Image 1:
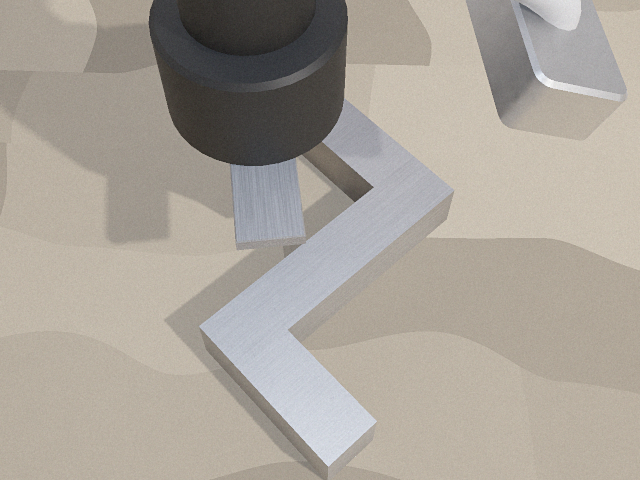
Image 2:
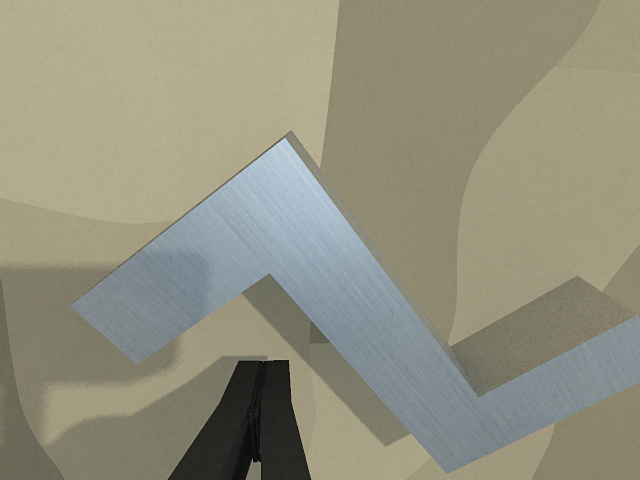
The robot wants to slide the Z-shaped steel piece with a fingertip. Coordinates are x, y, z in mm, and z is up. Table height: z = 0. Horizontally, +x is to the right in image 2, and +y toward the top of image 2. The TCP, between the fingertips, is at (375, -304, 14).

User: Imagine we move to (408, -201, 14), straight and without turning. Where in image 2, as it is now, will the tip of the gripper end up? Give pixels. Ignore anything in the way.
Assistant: (376, 47)

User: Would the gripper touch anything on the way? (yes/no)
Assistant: yes
